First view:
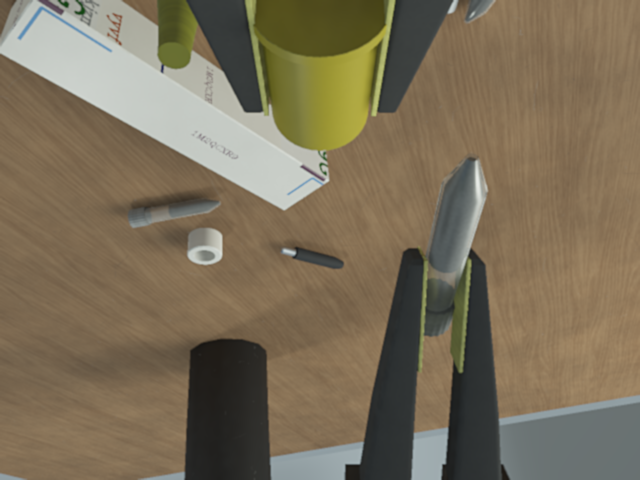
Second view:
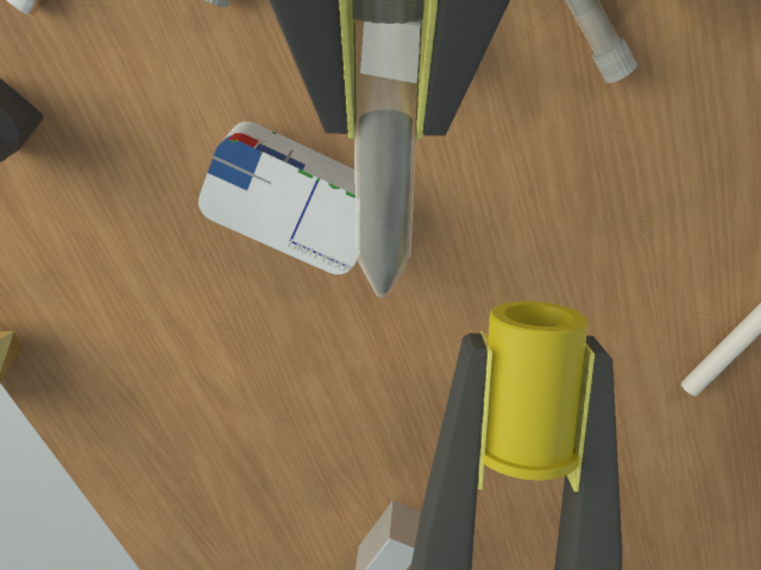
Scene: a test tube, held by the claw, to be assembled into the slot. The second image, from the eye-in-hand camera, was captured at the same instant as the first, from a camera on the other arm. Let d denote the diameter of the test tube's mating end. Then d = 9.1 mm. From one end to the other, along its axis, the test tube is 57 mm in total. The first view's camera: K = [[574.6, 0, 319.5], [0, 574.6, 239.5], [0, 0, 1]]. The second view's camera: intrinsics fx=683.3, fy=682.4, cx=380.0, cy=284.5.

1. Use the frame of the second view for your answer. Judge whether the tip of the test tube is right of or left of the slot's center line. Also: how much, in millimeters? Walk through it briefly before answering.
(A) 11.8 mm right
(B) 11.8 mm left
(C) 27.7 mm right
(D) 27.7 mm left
Tip at [382, 293], slot at [538, 315]
Gap along the axis ≈ 5.5 mm
Pushed straight in, it lands at [381, 324]
Its miss has a component of 155.6 px left
Scale that way ≈ 5.62 px/mm
Offset = 155.6 / 5.62 = 27.7 mm
Answer: D

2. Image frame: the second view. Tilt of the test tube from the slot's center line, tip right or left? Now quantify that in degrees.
left, 2°

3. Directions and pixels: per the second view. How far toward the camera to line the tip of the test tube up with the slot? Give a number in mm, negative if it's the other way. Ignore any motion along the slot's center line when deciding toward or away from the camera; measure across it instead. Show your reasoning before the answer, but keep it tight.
The second view: tip at [382, 293], slot at [538, 315]
The first view: tip at [472, 157], slot at [319, 109]
Let g be the gap along the axis, d the offset away from the second view's camera, and s the offset to the right in the second view
s ≈ -27.7 mm
In the second view it looks 1.0 mm out along the axis: 0.95 g + 0.31 d + 0.04 s = 1.0
In the first view it looks 8.8 mm out along the axis: 0.54 g - 0.83 d + 0.1 s = 8.8
Solving: g = 5.6 mm, d = -10.3 mm
Answer: -10.3

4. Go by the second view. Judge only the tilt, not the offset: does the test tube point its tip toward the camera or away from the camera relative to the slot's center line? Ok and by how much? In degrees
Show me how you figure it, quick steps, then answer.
If it were straight, the test tube would be seen about 73° from end-on
It's seen about 53° from end-on
Its back end leans 73 - 53 = 20° toward the camera, so its tip points away from the camera
Answer: away, 20°
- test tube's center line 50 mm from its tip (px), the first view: [433, 303]
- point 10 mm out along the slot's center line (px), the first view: [319, 137]
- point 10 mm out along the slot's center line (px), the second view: [543, 262]
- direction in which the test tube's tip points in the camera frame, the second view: [-0.01, 0.81, 0.59]
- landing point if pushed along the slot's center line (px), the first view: [480, 142]

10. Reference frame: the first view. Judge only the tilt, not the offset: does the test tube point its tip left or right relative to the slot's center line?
left
